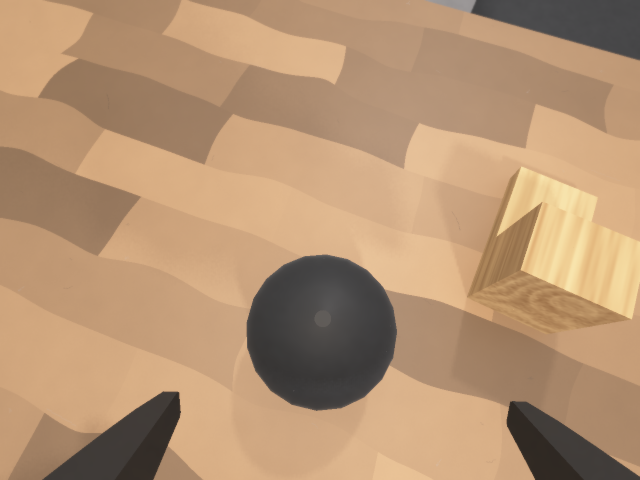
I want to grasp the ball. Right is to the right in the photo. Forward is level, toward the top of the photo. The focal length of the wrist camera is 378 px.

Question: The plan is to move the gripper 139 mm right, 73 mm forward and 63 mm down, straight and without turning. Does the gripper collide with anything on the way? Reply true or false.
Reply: true

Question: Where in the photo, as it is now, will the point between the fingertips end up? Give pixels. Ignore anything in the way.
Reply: (580, 256)
